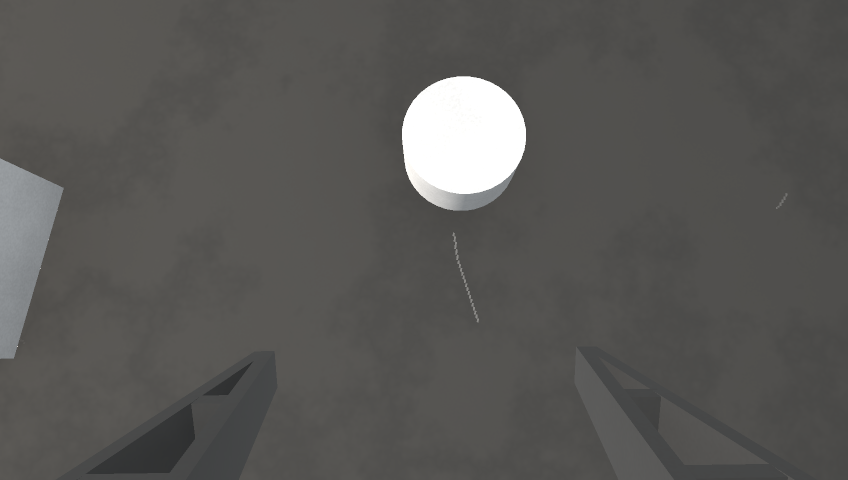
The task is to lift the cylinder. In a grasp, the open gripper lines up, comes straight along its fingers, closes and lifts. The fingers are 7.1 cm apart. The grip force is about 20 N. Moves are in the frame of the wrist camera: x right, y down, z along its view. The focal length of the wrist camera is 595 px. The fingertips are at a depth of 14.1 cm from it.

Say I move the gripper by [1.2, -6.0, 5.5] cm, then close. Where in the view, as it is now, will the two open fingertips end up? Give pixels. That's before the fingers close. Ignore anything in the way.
[353, 151] and [568, 148]

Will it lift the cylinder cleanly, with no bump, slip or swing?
Yes
